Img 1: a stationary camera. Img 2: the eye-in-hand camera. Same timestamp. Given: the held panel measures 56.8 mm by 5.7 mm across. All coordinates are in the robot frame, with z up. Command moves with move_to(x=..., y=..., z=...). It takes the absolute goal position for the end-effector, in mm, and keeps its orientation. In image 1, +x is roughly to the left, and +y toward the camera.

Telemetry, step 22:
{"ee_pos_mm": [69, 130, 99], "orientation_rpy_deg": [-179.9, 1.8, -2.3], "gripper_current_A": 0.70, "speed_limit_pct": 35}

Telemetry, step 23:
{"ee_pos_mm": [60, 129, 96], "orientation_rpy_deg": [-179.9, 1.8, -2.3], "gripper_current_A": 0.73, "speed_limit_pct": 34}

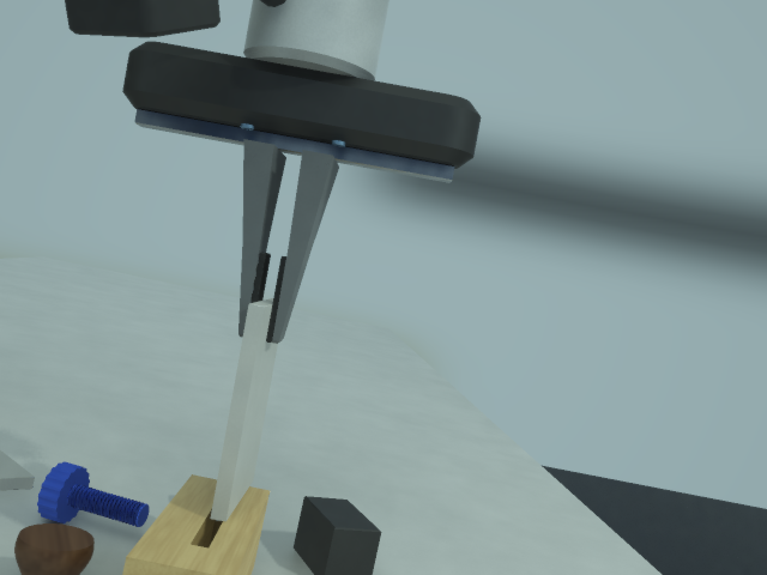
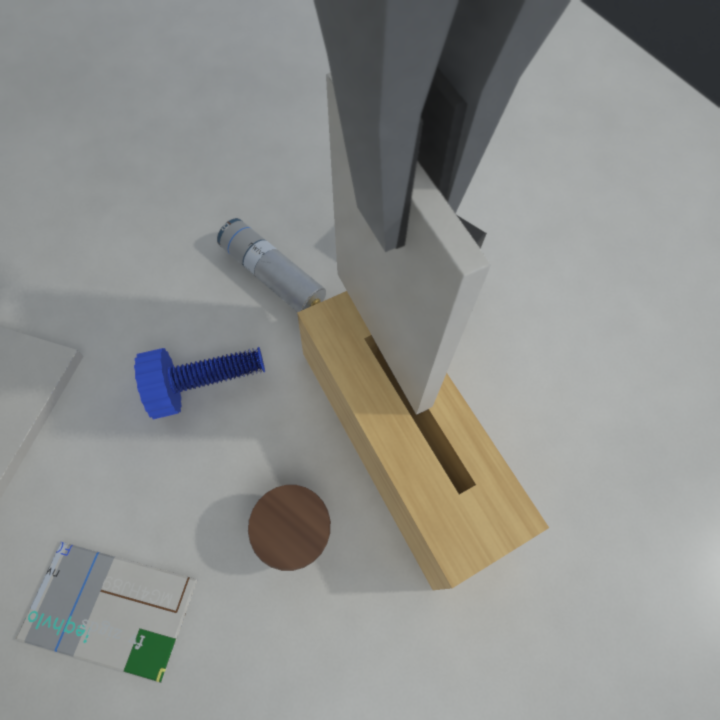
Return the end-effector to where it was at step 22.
move_to(x=69, y=130, z=99)
